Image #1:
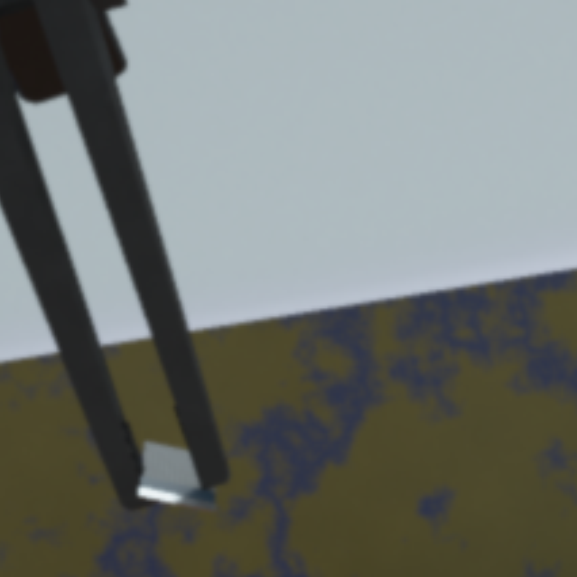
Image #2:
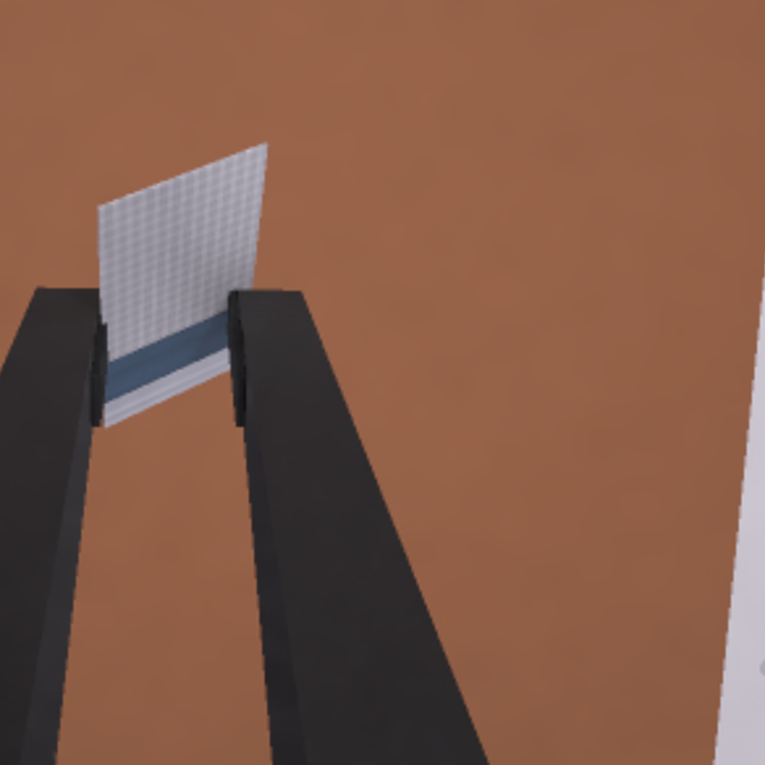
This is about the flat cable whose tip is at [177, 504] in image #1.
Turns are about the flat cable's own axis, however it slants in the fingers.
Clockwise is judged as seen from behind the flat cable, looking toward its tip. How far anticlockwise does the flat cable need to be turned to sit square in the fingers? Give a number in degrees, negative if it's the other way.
-31.3

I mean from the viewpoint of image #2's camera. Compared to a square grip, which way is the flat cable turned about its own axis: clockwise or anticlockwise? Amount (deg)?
Anticlockwise, 31.3°

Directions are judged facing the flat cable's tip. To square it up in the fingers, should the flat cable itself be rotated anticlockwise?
Yes
